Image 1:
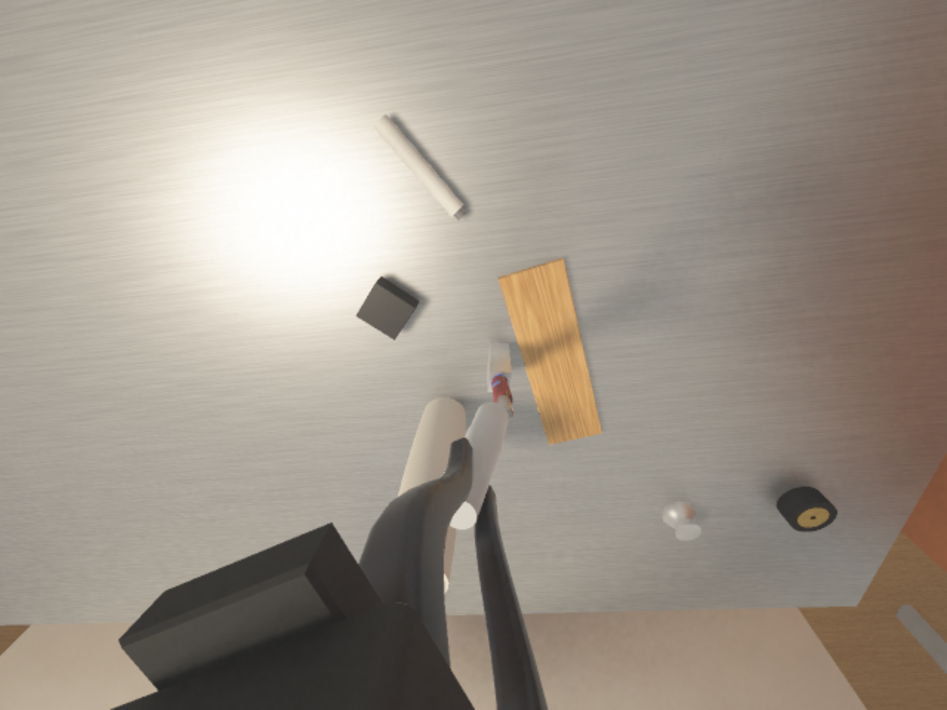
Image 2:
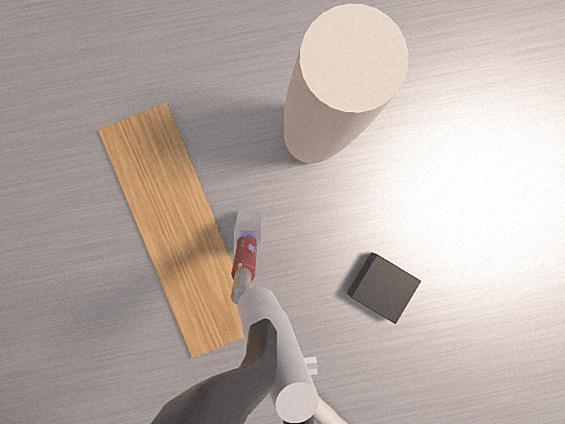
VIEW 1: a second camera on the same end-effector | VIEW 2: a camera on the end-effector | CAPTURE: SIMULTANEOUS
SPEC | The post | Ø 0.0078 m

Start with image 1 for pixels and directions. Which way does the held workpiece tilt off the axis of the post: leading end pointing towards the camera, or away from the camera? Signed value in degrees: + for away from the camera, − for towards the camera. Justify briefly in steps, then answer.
Leading end at (492, 416)
50 mm back along its center line: (472, 476)
If it were straight, that would be at (497, 463)
The difference has a component of 10.5 px away from the camera
At about 2.54 px/mm, that's 10.5 / 2.54 = 4.1 mm
Its tail end leans asin(4.1 / 50) = 5° that way, so its leading end points towards the camera
Answer: -5
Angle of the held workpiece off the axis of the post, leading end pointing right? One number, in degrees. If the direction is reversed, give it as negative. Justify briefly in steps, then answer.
Leading end at (492, 416)
50 mm back along its center line: (472, 476)
If it were straight, that would be at (497, 463)
The difference has a component of 26.7 px left
At about 2.72 px/mm, that's 26.7 / 2.72 = 9.8 mm
Its tail end leans asin(9.8 / 50) = 11° that way, so its leading end points right
Answer: 11
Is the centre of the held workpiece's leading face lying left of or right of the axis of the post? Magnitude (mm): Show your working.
Leading end at (492, 416), post at (506, 414)
Gap along the axis ≈ 5.8 mm
Pushed straight on, it lands at (492, 412)
Its miss has a component of 13.7 px left
Scale that way ≈ 1.97 px/mm
Offset = 13.7 / 1.97 = 7.0 mm
Answer: left, 7.0 mm
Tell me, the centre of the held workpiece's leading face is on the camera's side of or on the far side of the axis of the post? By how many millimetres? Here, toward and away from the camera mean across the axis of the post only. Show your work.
Image 1: leading end at (492, 416), post at (506, 414)
Image 2: leading end at (257, 305), post at (240, 298)
Let g be the gap along the axis, d the offset away from image 1's camera, and s the offset to the right in image 1
s ≈ -7.0 mm
In image 1 it looks -0.4 mm out along the axis: 0.34 g + 0.94 d + 0.05 s = -0.4
In image 2 it looks 2.2 mm out along the axis: 0.46 g - 0.83 d + 0.33 s = 2.2
Solving: g = 5.9 mm, d = -2.2 mm
Answer: camera's side, 2.2 mm
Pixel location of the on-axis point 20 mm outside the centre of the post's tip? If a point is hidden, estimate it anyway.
(509, 429)
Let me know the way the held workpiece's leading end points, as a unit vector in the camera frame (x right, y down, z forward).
[0.20, -0.29, 0.94]
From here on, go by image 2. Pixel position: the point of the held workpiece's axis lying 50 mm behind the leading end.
(281, 364)
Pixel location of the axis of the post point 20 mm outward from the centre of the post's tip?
(236, 322)
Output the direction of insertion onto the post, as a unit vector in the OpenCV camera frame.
[-0.02, -0.29, 0.96]
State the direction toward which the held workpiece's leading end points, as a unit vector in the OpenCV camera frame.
[-0.19, -0.16, 0.97]
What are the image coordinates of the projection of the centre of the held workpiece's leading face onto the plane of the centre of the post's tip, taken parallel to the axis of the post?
(257, 299)
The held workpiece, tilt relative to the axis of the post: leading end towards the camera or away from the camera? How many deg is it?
away, 8°
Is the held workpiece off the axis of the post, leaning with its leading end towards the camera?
no
